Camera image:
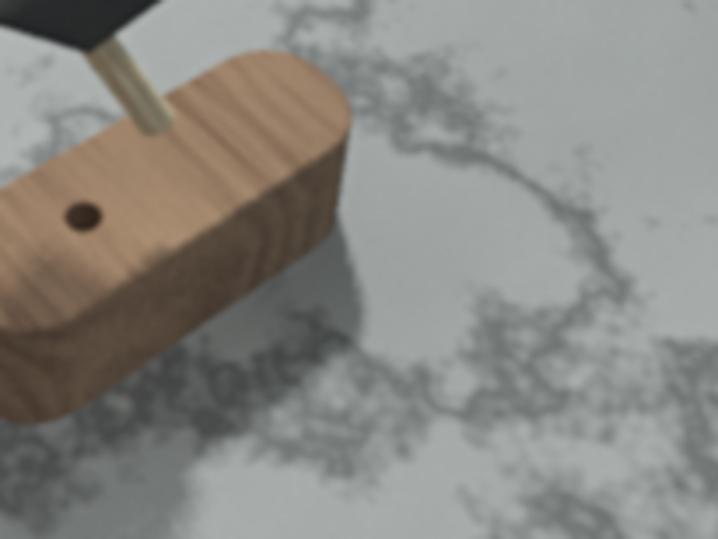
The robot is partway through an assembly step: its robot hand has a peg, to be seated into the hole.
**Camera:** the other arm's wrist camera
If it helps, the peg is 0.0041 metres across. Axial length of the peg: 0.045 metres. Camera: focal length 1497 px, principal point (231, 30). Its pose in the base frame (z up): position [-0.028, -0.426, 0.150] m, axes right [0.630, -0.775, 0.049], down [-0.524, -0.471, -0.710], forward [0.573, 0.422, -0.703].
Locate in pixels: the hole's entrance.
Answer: (83, 216)

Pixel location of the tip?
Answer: (160, 126)

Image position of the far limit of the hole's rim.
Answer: (83, 201)

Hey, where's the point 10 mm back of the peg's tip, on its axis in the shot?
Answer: (109, 60)

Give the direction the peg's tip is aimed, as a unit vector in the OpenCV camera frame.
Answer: [0.50, 0.72, 0.47]

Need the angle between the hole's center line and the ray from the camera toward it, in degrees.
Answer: 38°

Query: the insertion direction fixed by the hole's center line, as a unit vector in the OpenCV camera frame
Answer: [-0.05, 0.71, 0.70]

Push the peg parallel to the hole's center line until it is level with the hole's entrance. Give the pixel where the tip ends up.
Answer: (159, 192)

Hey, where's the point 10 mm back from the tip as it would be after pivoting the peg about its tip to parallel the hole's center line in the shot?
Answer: (162, 61)

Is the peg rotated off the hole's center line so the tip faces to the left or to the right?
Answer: Right

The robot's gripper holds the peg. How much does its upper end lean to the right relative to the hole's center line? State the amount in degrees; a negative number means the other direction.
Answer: -32

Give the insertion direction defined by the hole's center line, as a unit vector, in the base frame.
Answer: [0.00, 0.00, -1.00]

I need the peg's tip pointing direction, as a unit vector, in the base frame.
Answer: [0.21, -0.53, -0.82]

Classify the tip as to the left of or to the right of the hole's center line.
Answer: Right

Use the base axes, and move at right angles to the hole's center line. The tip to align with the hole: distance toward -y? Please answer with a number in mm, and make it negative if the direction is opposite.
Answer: -4.0

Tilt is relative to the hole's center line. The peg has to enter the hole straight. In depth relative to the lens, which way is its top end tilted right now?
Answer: Away from the lens

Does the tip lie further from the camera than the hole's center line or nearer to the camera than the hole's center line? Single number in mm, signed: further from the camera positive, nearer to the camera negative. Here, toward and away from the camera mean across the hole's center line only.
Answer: 3.3

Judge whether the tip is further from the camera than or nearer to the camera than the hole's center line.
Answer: Further
